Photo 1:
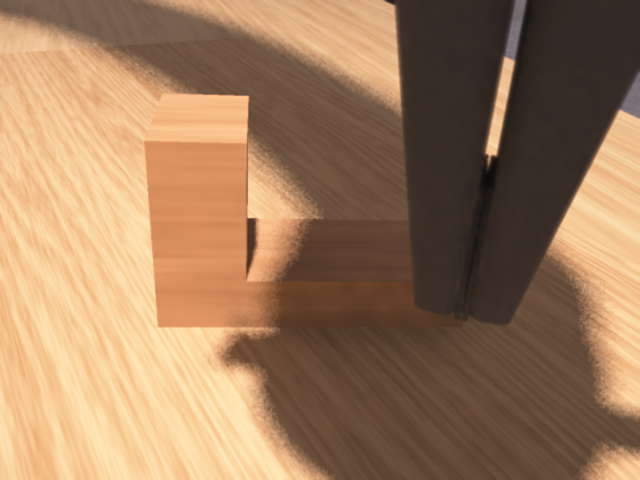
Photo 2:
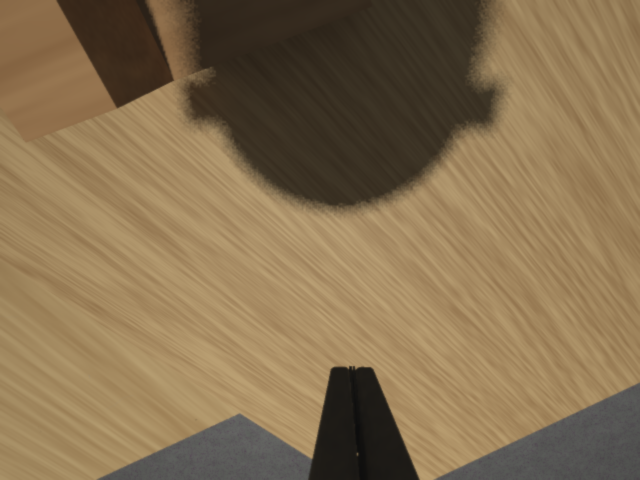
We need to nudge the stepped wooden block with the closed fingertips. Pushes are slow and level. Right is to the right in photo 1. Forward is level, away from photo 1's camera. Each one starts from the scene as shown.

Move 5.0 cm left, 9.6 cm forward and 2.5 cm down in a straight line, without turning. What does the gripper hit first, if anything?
The stepped wooden block

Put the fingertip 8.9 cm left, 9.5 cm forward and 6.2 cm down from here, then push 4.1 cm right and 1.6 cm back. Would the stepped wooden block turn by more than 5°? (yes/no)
yes

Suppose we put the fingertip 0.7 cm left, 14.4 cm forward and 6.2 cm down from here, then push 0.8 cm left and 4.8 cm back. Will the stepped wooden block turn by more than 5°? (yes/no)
yes

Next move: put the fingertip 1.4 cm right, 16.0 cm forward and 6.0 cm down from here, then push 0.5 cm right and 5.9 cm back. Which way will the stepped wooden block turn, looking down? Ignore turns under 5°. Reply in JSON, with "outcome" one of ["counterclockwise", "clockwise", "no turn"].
{"outcome": "clockwise"}

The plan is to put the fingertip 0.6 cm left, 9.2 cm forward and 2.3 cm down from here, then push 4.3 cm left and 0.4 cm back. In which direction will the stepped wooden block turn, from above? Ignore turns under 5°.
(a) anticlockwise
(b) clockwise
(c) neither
b

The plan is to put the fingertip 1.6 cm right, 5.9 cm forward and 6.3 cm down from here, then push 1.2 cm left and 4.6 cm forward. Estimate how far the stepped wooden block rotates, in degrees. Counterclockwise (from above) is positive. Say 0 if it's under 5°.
27

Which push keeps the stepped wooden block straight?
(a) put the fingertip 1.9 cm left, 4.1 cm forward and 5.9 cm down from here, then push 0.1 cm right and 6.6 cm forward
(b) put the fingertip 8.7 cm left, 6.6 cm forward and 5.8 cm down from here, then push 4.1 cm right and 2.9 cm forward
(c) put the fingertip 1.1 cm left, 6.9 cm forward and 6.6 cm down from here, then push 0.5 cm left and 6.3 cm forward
(b)

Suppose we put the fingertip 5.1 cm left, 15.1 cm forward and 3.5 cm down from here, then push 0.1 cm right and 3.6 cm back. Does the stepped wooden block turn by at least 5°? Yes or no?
Yes

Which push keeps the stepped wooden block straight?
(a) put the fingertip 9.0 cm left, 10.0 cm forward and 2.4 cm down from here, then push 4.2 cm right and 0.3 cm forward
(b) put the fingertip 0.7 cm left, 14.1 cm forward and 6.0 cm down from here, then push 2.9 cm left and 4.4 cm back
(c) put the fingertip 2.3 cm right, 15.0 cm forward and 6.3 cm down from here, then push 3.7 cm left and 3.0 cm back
(a)
